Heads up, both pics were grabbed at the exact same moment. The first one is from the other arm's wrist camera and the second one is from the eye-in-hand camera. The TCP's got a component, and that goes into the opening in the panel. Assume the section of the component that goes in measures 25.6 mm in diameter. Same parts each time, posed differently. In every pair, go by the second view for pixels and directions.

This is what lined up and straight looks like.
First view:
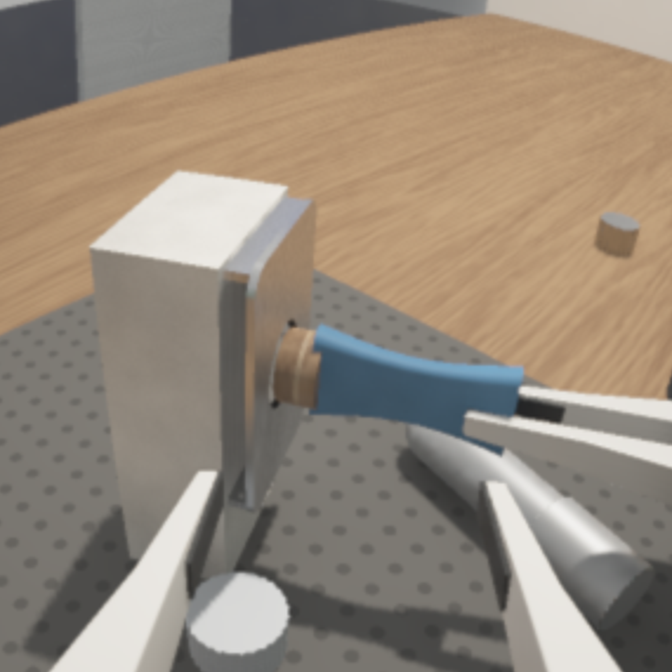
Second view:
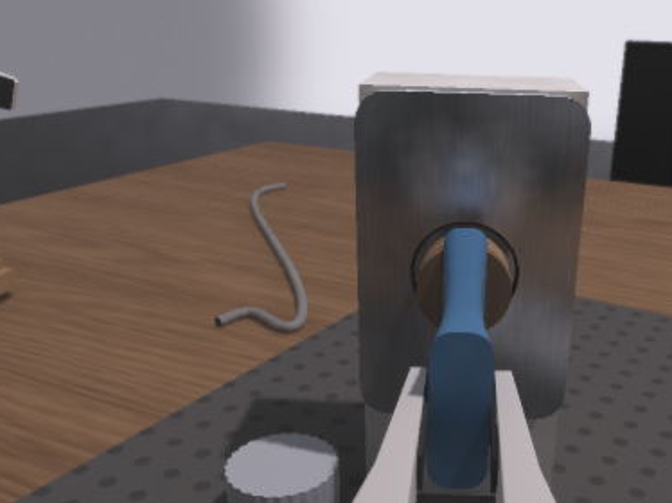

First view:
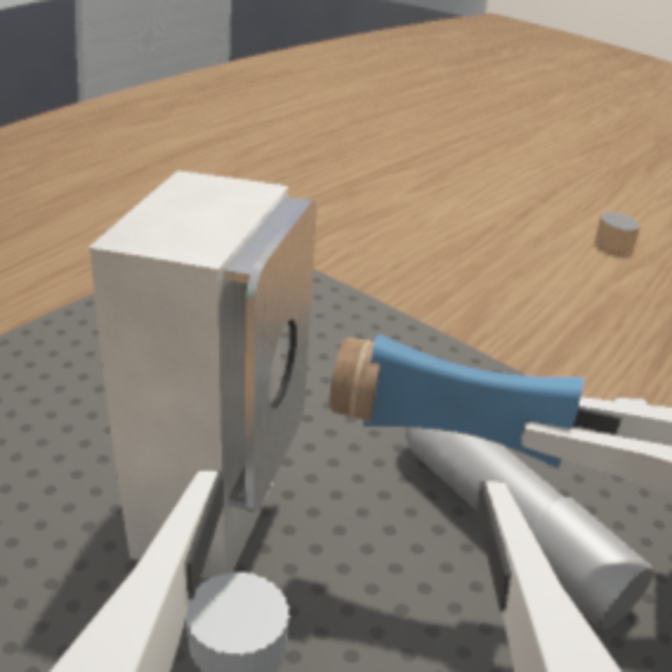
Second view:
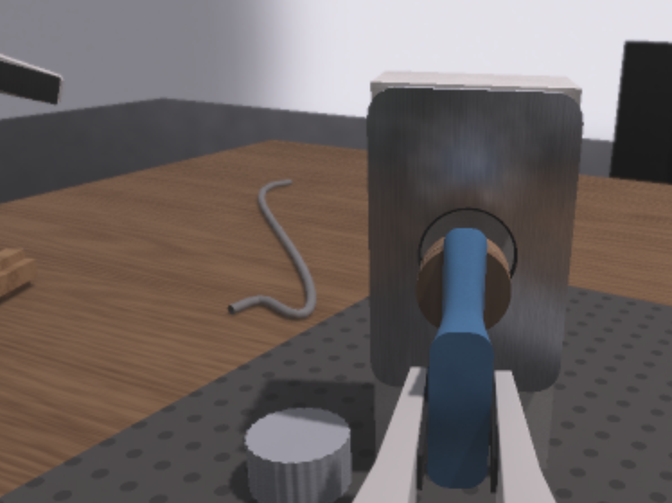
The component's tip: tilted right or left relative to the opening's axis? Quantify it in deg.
0°

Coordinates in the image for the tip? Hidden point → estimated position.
[464, 274]

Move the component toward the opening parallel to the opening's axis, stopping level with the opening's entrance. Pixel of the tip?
[465, 253]

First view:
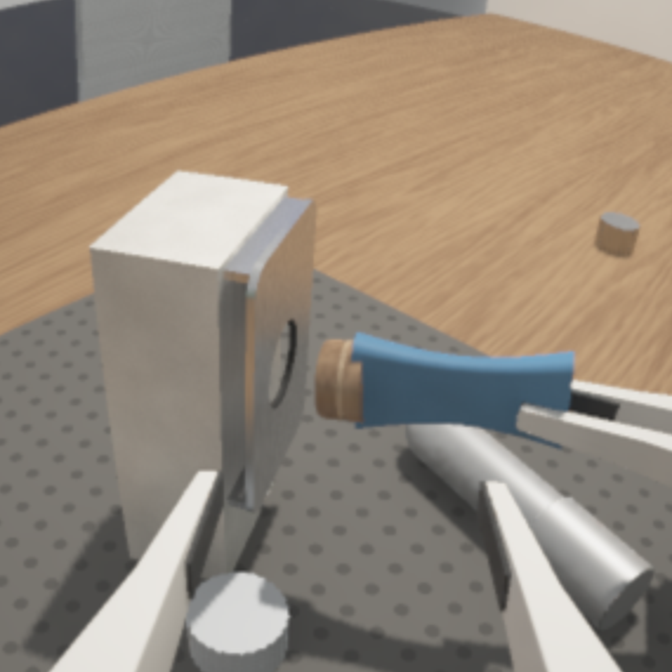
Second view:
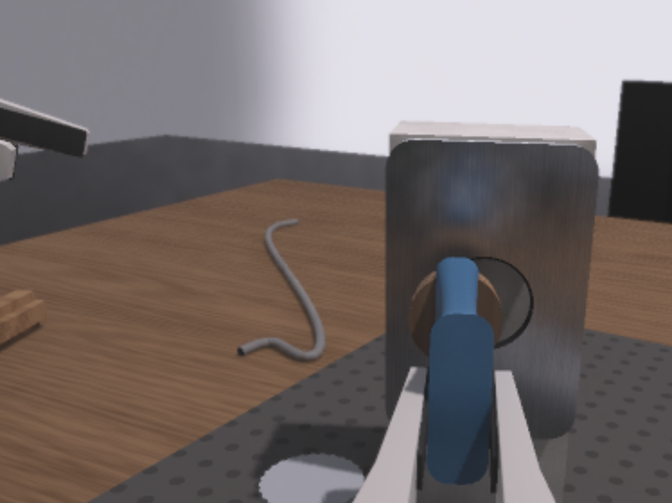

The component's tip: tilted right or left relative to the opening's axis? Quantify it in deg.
left, 2°

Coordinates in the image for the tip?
[455, 309]

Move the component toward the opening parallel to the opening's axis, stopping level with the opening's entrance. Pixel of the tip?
[456, 291]
